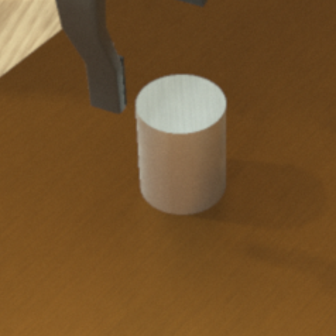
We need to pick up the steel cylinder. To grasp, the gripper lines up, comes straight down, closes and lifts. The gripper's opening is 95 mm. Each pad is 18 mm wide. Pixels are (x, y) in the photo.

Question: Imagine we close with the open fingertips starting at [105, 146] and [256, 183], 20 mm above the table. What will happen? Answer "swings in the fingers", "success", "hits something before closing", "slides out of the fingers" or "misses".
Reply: success
